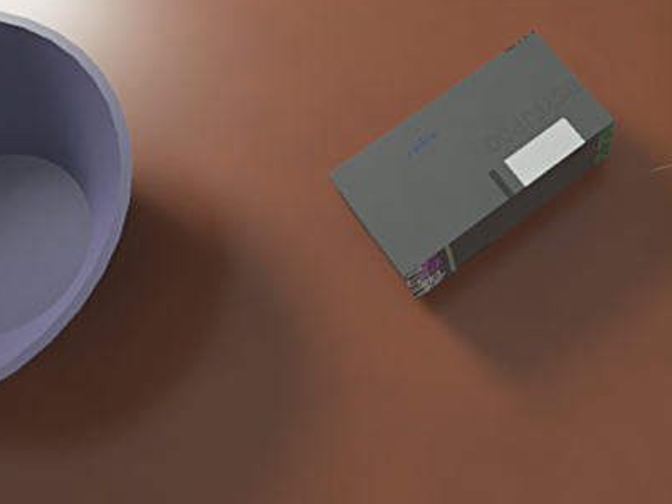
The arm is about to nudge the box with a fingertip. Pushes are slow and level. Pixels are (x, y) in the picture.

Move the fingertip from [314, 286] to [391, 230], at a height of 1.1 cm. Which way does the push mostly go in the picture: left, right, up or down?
right

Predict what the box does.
It slides along with almost no turn.
